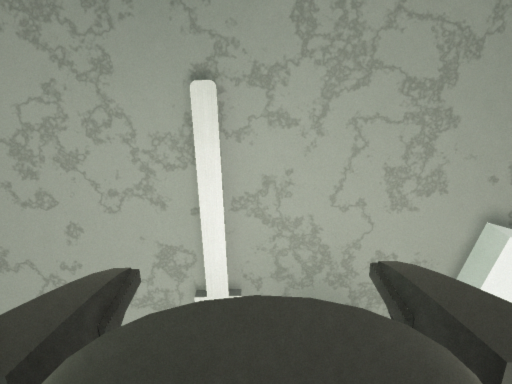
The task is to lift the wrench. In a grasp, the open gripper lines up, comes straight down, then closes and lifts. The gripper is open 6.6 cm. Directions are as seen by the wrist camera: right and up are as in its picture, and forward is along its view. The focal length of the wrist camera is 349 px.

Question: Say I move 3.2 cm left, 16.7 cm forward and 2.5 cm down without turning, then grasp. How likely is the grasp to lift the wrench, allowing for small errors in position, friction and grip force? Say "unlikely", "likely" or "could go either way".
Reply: likely

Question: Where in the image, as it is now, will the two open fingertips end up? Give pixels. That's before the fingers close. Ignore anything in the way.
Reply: [170, 255] and [256, 253]

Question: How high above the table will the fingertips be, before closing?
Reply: 0.5 cm
